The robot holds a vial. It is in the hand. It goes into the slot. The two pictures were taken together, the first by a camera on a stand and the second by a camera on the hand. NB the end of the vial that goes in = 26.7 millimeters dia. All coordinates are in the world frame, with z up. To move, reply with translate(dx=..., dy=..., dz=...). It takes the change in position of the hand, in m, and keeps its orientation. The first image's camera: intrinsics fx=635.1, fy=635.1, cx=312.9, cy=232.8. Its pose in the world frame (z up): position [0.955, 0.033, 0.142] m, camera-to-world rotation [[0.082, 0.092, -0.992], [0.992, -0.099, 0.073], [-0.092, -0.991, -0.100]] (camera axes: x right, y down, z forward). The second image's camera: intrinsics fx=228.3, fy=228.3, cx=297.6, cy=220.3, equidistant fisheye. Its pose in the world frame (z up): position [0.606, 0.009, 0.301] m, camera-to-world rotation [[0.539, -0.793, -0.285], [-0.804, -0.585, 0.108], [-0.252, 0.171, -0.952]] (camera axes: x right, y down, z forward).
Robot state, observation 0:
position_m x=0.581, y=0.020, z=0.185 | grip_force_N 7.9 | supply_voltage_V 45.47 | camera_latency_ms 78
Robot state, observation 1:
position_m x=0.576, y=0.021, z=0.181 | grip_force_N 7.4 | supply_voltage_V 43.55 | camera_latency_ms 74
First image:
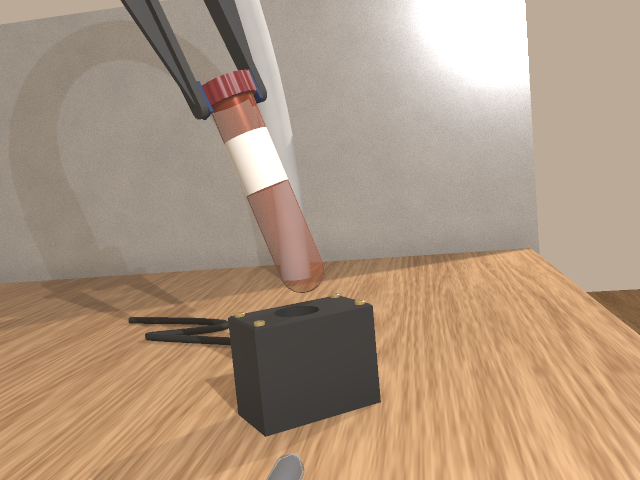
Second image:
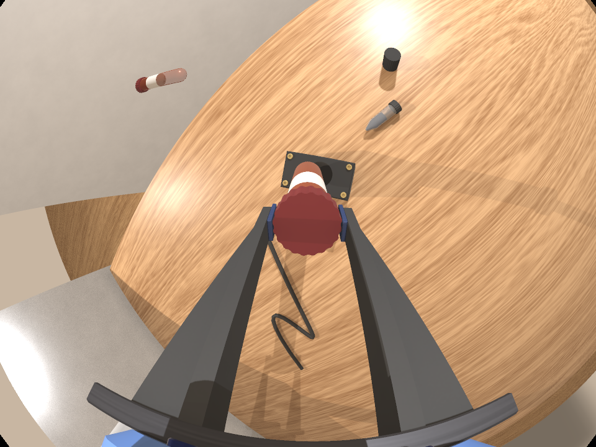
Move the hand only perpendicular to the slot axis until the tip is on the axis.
translate(dx=0.005, dy=-0.010, dz=0.000)
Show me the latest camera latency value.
74 ms
